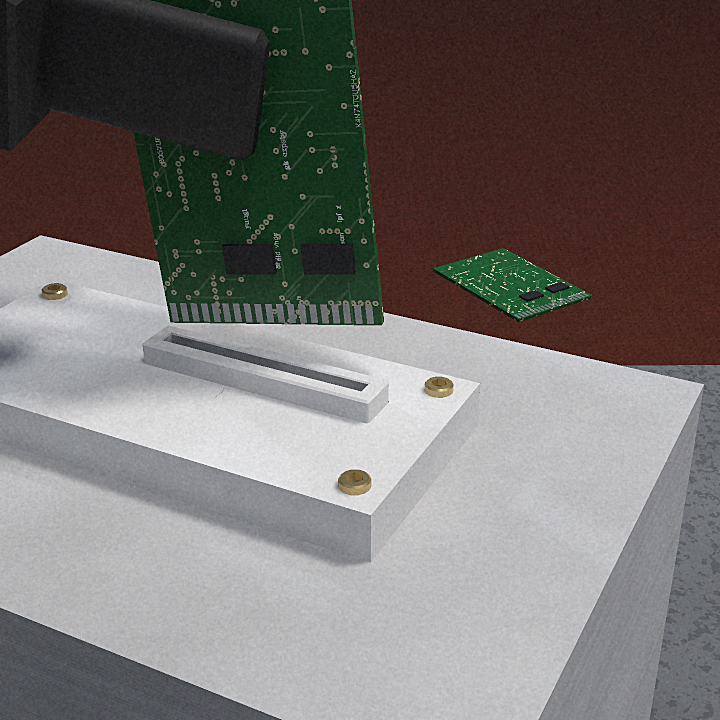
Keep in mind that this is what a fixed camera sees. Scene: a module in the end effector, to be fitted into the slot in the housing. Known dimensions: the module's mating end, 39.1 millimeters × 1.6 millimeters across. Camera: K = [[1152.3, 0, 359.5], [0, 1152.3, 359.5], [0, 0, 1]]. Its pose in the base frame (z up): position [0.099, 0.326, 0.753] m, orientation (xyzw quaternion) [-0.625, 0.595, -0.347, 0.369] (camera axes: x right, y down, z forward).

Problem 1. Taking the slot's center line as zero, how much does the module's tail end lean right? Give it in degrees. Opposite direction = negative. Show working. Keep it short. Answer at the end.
Leading end at (275, 322)
50 mm back along its center line: (232, 34)
If it were straight, that would be at (261, 35)
The difference has a component of 29.9 px left
At about 6.46 px/mm, that's 29.9 / 6.46 = 4.6 mm
Its tail end leans asin(4.6 / 50) = 5° that way, so its leading end points right
Answer: -5

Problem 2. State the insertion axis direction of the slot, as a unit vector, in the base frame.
[0.00, 0.00, -1.00]

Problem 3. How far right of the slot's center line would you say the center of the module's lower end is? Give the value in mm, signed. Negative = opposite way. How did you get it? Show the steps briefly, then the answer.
Leading end at (275, 322), slot at (261, 360)
Gap along the axis ≈ 5.1 mm
Pushed straight in, it lands at (276, 348)
Its miss has a component of 15.2 px right
Scale that way ≈ 5.69 px/mm
Offset = 15.2 / 5.69 = 2.7 mm
Answer: 2.7

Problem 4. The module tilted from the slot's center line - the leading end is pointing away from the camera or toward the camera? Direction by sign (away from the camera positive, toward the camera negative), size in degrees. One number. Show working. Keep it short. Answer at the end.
If it were straight, the module would be seen about 63° from end-on
It's seen about 65° from end-on
Its tail end leans 65 - 63 = 2° away from the camera, so its leading end points toward the camera
Answer: -2

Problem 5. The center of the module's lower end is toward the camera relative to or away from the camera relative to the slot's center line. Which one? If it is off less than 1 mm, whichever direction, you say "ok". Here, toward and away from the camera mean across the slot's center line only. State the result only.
Away

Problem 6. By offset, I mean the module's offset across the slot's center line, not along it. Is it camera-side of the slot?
No.

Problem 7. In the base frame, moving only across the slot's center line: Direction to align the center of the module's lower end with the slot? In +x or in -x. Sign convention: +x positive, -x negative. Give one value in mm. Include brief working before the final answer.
Move right ≈ -2.7 mm, along [0.14, -0.99, 0.00]
Move away from the camera ≈ -4.2 mm, along [0.99, 0.14, 0.00]
x: -2.7 × 0.14 + -4.2 × 0.99 = -4.5 mm
Answer: -4.5

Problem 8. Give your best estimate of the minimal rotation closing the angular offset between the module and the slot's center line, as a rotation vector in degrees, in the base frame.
[6, -2, 0]

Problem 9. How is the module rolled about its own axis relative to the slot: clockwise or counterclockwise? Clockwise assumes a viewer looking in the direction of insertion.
Counterclockwise

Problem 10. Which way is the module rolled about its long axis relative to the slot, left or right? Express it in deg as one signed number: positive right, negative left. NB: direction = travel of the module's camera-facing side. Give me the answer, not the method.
13

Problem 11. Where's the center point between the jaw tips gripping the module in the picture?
(270, 85)

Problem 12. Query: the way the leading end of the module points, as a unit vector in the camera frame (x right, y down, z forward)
[0.10, 0.89, 0.45]

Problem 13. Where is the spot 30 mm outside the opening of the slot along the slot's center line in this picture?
(253, 198)

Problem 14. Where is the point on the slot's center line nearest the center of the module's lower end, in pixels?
(260, 334)

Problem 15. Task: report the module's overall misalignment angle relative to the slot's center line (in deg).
6 degrees
